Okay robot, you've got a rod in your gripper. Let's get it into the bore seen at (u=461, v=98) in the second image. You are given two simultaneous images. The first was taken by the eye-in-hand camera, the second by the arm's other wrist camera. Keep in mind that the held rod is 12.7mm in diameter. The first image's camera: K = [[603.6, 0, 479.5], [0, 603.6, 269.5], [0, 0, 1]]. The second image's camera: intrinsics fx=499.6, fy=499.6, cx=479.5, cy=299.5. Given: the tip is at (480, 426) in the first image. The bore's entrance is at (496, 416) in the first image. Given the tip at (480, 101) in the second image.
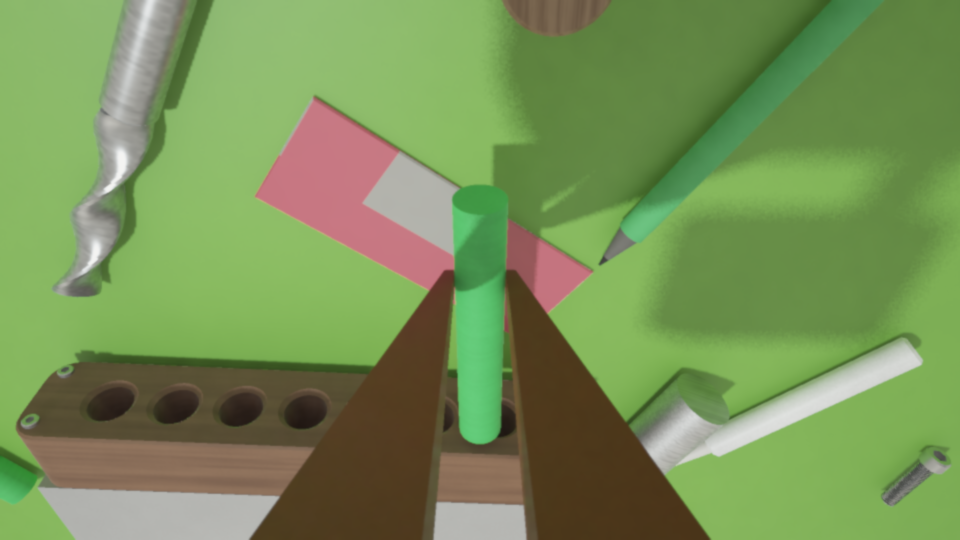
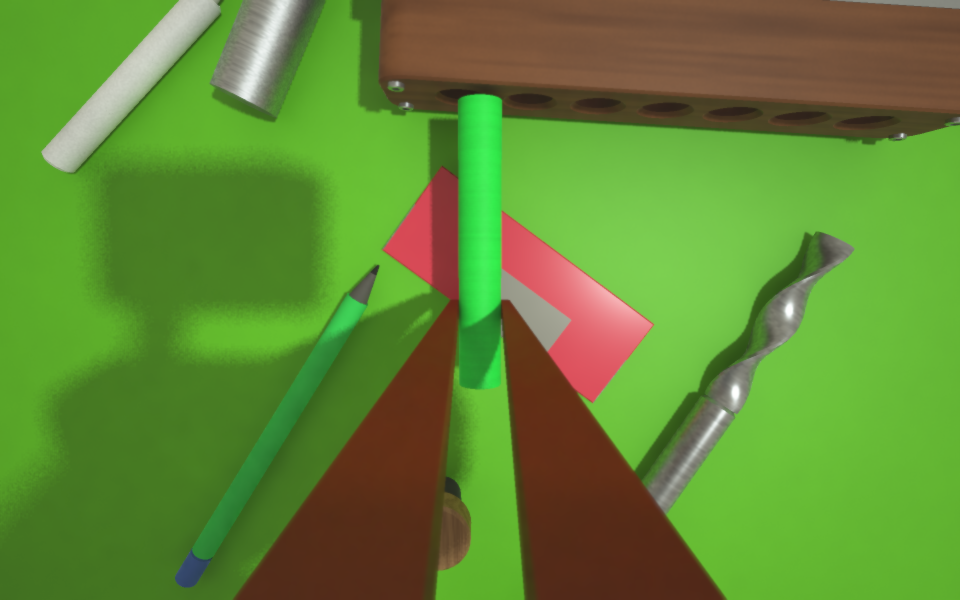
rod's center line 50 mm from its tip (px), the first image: (480, 307)
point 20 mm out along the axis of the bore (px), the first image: (501, 375)
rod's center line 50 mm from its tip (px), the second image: (480, 275)
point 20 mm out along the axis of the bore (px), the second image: (458, 166)
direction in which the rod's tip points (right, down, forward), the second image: [0.00, -1.00, -0.10]
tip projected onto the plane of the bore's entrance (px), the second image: (480, 93)
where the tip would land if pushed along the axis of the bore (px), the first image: (479, 430)
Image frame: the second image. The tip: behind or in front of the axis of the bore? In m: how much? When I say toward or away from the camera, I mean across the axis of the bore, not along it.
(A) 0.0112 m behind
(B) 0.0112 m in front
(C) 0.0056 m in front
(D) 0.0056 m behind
C
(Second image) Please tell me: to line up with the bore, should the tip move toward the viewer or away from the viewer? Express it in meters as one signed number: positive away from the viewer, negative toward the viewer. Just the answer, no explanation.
0.0056
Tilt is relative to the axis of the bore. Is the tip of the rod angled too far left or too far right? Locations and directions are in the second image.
Too far left
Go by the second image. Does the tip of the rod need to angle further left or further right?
Further right
